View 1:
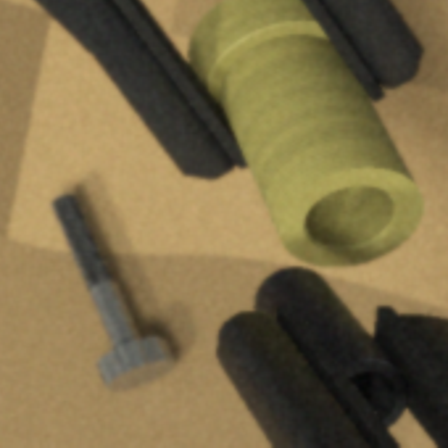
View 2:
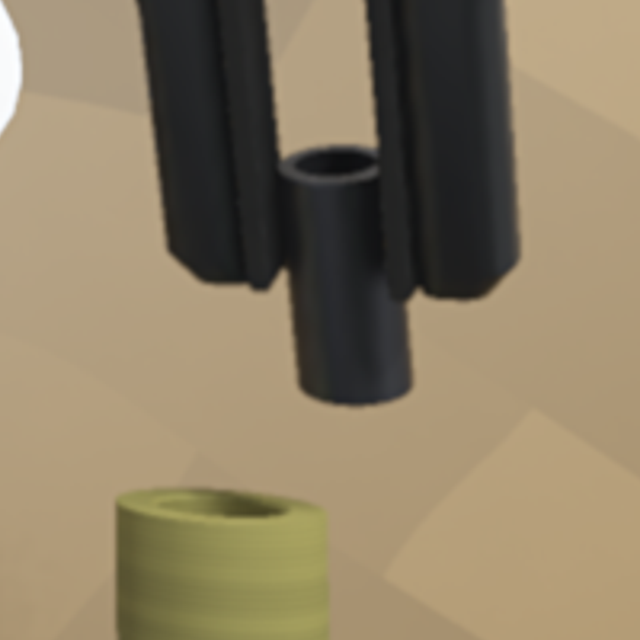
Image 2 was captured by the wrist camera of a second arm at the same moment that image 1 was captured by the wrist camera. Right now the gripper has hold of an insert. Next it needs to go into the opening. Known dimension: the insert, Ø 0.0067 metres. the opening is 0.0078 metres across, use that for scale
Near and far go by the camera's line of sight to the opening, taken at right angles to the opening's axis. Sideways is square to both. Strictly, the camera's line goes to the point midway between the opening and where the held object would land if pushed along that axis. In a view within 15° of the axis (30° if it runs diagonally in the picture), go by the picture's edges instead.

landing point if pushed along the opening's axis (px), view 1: (260, 226)
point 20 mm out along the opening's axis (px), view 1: (443, 409)
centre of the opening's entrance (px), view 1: (351, 219)
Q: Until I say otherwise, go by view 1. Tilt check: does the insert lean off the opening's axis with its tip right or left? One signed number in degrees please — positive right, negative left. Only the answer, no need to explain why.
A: -9.3
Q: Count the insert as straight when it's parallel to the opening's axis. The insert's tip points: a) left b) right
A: a
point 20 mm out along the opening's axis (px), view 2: (217, 197)
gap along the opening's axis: 0.85 cm
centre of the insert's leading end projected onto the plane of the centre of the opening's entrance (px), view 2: (356, 518)
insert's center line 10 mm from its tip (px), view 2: (341, 236)
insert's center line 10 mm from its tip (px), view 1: (340, 365)
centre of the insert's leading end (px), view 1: (292, 302)
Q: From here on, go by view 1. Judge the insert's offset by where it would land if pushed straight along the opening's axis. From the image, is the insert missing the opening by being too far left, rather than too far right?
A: Yes
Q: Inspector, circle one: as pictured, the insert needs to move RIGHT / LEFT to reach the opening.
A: Right
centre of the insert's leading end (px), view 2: (354, 382)
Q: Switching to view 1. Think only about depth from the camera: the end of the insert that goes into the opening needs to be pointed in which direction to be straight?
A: Toward the camera
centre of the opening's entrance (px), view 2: (219, 505)
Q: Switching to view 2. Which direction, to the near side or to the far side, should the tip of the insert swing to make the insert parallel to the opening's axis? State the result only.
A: near side
